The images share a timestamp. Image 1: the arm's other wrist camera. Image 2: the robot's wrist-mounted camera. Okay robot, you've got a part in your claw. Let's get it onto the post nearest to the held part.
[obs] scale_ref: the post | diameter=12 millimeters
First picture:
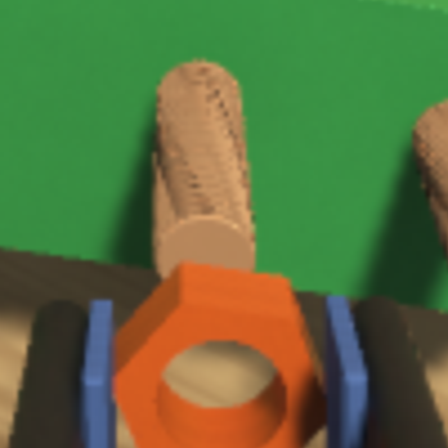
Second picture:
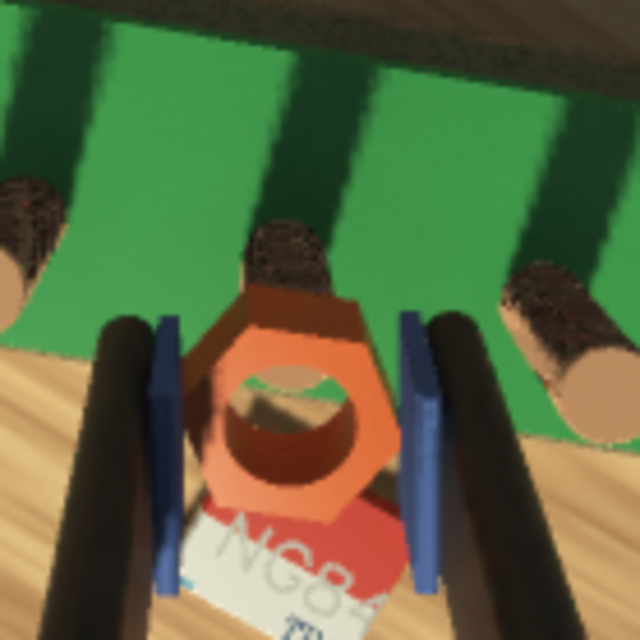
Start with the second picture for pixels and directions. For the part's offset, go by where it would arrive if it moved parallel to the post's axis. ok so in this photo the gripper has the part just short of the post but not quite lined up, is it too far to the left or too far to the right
too far to the left

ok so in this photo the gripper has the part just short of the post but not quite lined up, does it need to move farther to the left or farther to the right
farther to the right

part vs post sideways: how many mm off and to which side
0.9 mm, left

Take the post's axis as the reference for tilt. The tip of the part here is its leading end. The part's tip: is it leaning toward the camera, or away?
toward

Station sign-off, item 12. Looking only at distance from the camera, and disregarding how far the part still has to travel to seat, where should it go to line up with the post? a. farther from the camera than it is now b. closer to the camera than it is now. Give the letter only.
a

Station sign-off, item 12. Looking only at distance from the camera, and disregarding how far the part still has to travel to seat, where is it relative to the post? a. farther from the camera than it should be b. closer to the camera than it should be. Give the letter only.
b

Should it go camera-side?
No.
